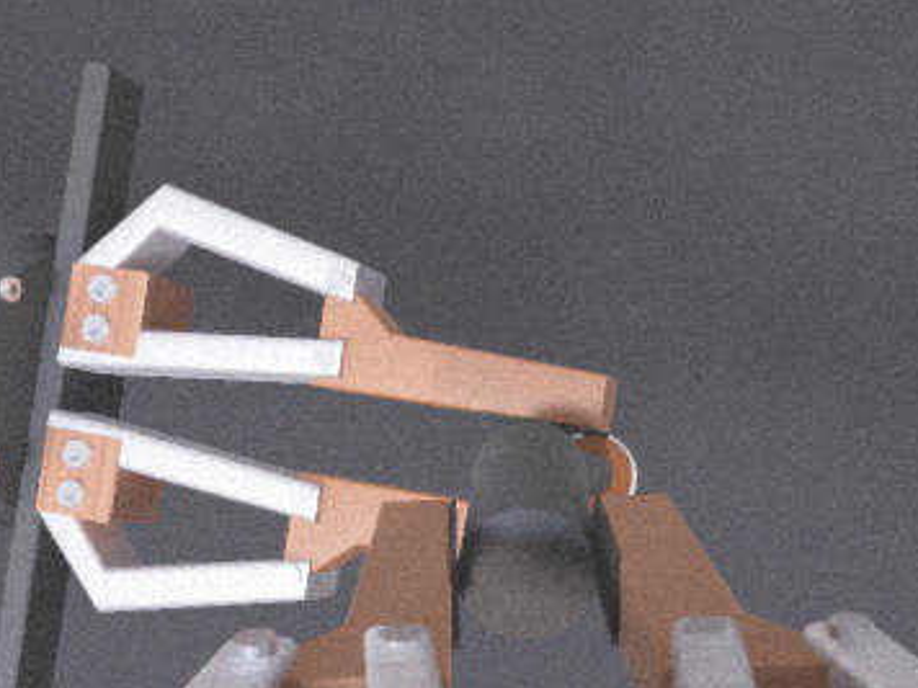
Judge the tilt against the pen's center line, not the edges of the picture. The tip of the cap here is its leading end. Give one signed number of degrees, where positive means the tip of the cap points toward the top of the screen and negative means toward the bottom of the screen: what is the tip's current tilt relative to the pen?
19
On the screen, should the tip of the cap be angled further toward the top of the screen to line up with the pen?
No
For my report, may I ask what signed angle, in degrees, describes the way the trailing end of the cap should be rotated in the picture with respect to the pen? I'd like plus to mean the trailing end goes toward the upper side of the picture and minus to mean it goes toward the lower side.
+19°
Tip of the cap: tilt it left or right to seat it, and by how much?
Right by 2°
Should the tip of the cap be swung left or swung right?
It should be swung right.
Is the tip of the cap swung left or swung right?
It's swung left.
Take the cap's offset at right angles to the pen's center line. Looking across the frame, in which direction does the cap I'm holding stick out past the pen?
To the left.
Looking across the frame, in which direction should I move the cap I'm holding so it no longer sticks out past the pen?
To the right.
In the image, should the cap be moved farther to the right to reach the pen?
Yes
